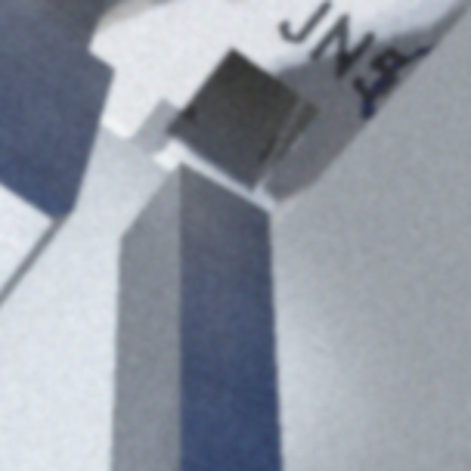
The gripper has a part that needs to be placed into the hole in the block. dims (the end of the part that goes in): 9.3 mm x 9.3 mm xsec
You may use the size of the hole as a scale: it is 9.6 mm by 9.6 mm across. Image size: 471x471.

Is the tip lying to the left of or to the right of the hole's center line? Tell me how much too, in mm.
2.5 mm left
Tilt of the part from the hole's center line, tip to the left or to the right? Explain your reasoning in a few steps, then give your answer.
Tip at [193, 223]
20 mm back along its center line: [194, 375]
If it were straight, that would be at [165, 360]
The difference has a component of 31.1 px to the right
At about 12.72 px/mm, that's 31.1 / 12.72 = 2.4 mm
Its rear end leans asin(2.4 / 20) = 7° that way, so its tip points to the left
So: Left
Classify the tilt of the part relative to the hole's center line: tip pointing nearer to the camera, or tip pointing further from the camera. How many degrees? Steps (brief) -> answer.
If it were straight, the part would be seen about 32° from end-on
It's seen about 35° from end-on
Its rear end leans 35 - 32 = 3° further from the camera, so its tip points nearer to the camera
So: 3° nearer
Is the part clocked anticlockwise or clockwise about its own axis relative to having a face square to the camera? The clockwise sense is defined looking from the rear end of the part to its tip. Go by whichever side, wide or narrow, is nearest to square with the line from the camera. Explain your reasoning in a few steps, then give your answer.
Across its tip, its midline runs from [149, 198] to [237, 248]
Square to the camera, that would run from [139, 225] to [248, 222]
So it's rolled about 35° clockwise
So: Clockwise
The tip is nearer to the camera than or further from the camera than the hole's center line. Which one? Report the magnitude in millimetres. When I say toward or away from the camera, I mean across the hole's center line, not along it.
5.6 mm further
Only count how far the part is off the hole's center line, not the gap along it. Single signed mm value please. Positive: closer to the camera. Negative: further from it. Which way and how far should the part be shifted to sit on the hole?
5.6
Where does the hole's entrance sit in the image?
[243, 121]
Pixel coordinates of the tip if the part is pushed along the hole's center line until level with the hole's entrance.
[204, 173]
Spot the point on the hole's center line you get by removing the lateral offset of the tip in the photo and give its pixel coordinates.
[234, 171]
